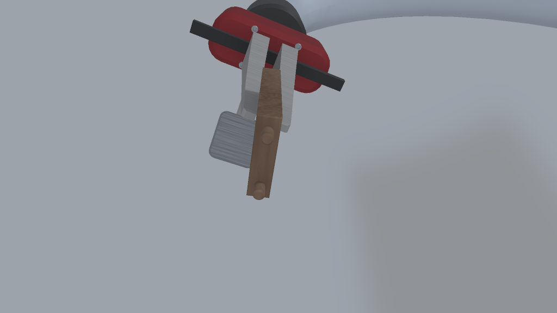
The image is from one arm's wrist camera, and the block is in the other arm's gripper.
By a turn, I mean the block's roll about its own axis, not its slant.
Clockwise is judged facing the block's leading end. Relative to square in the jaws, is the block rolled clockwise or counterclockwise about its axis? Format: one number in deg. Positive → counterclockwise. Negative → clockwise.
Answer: 13

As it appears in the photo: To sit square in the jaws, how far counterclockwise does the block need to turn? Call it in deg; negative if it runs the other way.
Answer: -13
